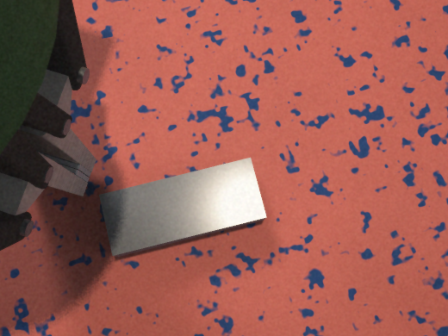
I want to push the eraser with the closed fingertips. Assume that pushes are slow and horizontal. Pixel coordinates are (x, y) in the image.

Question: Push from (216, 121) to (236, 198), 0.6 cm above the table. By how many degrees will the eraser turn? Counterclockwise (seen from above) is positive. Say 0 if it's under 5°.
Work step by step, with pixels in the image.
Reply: In the image, it goes mostly down.
The center of mass is at (183, 207).
The push's line passes right of the center of mass.
Pushing down, right of the center of mass, turns it clockwise.
Answer: -35
